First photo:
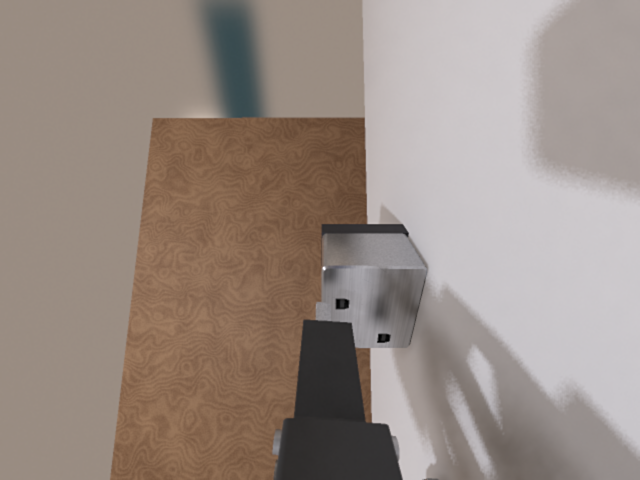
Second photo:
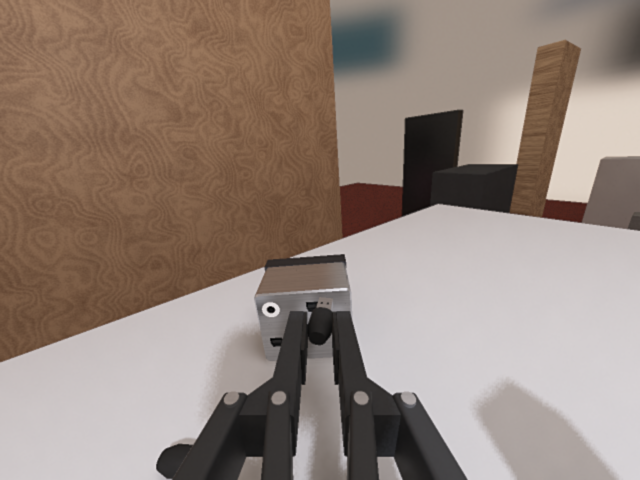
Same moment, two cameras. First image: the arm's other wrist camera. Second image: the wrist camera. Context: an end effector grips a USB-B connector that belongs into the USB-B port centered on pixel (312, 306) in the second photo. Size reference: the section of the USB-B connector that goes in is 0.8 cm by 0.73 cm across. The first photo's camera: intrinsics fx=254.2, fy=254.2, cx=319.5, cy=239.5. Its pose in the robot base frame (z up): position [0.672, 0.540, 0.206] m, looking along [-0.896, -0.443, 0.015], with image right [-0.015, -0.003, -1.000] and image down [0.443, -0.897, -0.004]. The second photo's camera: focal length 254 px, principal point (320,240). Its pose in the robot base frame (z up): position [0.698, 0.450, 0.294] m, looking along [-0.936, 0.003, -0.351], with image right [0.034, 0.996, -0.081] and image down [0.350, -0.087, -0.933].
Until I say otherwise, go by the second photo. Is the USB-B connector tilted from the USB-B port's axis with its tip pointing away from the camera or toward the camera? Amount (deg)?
Toward, 1°
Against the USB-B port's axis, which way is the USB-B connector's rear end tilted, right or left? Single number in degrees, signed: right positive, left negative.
-10
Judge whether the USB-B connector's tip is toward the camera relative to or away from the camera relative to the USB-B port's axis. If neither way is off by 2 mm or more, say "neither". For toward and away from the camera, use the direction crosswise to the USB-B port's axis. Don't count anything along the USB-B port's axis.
Toward
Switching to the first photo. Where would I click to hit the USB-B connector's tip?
(323,306)
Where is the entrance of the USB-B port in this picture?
(342,304)
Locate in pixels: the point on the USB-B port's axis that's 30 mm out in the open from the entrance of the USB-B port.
(346,348)
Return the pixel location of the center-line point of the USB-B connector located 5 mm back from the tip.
(323,315)
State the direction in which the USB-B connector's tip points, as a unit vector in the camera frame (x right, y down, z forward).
[0.01, -0.62, 0.79]
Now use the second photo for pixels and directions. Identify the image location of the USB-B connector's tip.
(326,302)
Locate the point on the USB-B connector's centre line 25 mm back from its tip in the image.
(318,332)
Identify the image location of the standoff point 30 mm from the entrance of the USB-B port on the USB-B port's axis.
(311,339)
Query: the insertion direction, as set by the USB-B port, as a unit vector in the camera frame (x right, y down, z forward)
[0.00, -0.35, 0.94]
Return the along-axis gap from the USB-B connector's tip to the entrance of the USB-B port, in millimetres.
13 mm
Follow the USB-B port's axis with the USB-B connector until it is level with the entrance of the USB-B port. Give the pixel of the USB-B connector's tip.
(325,291)
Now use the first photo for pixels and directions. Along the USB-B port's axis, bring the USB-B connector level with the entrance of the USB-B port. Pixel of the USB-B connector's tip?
(323,291)
